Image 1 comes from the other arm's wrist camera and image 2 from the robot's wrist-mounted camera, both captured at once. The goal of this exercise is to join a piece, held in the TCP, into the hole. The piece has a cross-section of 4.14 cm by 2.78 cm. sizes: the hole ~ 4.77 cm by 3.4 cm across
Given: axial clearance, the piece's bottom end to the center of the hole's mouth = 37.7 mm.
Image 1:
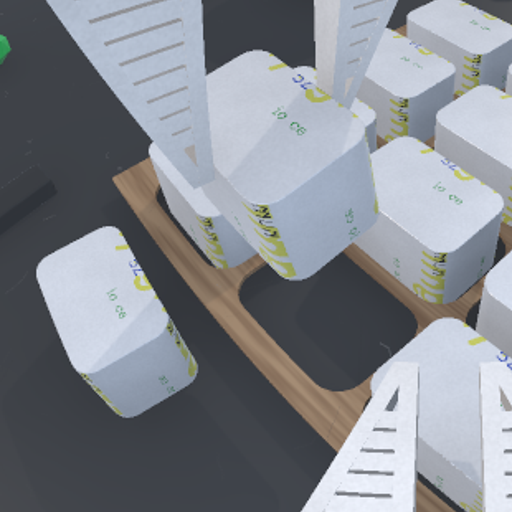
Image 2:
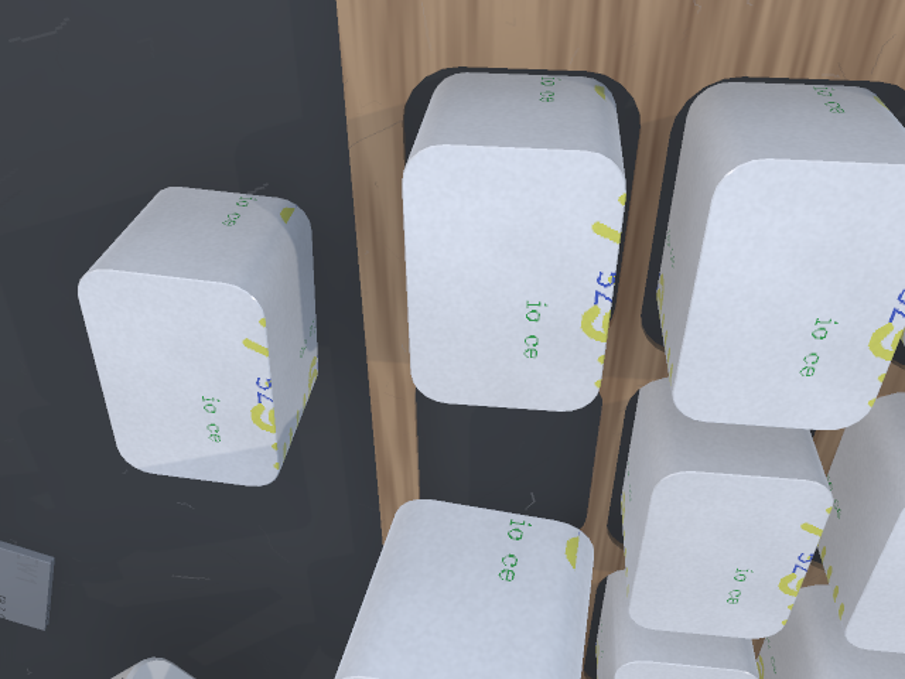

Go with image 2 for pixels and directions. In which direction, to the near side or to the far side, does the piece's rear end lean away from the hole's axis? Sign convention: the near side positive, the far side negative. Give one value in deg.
0
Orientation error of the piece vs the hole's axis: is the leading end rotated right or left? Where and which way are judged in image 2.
right
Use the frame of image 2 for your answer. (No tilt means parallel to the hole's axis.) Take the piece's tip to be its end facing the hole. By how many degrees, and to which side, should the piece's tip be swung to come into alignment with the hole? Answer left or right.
6 degrees, left
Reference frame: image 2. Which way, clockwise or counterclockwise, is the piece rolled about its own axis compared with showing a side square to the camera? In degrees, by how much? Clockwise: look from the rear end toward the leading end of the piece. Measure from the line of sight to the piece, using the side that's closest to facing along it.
6 degrees counterclockwise
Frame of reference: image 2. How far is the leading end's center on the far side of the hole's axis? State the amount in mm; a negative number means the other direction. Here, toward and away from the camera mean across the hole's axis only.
-8.4
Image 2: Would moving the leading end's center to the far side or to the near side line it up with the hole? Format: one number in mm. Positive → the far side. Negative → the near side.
8.4
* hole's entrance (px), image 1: [324, 307]
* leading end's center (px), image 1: [285, 198]
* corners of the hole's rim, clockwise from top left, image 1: [226, 287], [317, 226], [431, 323], [336, 404]
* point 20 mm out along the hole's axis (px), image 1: [316, 264]
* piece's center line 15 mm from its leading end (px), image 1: [271, 155]
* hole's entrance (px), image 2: [504, 462]
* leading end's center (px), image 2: [490, 603]
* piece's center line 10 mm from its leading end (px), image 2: [476, 664]
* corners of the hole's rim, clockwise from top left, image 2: [412, 358], [607, 371], [582, 550], [420, 536]
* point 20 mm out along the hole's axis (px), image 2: [497, 545]
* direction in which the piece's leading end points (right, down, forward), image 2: [0.22, -0.58, 0.78]
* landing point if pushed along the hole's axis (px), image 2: [505, 430]
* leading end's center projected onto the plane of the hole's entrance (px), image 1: [305, 288]
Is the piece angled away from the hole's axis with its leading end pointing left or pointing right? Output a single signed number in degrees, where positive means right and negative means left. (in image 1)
5
